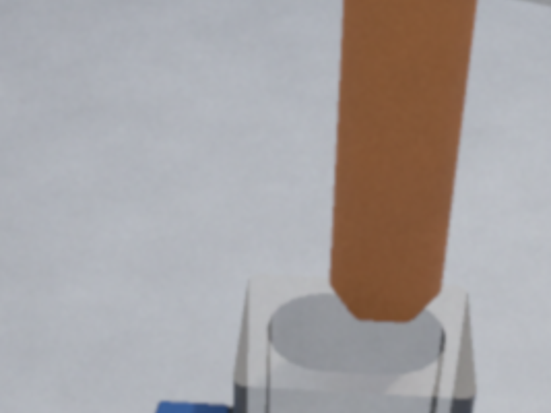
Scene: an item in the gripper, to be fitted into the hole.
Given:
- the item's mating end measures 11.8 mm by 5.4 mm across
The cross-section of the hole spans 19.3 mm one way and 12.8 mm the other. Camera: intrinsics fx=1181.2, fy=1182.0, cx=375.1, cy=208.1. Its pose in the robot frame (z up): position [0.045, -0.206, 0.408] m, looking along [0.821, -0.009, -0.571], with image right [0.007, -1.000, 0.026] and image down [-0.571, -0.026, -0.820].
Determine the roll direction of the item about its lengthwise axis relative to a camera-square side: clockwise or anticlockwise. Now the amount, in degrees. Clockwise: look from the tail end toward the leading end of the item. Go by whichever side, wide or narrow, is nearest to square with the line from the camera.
Anticlockwise, 3 deg
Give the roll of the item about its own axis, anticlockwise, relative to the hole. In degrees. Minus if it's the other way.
0
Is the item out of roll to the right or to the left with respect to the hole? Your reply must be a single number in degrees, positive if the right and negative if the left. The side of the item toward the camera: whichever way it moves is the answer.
0
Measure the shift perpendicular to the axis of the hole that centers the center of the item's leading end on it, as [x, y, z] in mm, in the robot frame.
[0.0, 2.6, 0.1]
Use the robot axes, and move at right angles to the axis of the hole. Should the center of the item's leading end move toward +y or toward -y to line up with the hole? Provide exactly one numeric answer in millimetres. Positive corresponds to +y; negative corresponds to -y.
+3
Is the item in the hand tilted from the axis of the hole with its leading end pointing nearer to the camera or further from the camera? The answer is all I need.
Further
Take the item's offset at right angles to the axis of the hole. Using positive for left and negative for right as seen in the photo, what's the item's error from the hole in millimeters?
-3 mm
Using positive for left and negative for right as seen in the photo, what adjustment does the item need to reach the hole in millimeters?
+3 mm
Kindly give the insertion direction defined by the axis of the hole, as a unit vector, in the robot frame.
[0.00, 0.04, -1.00]
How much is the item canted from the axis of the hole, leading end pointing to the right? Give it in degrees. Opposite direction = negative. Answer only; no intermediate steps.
0
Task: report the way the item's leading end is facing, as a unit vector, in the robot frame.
[0.03, 0.04, -1.00]
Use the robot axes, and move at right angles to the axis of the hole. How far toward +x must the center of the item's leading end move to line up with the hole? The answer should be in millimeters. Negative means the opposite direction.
0
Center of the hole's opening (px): (356, 332)
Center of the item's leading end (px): (383, 311)
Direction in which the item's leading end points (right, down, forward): [-0.06, 0.80, 0.60]
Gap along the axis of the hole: 3 mm
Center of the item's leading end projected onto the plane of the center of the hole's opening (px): (381, 333)
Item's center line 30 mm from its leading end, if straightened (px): (406, 60)
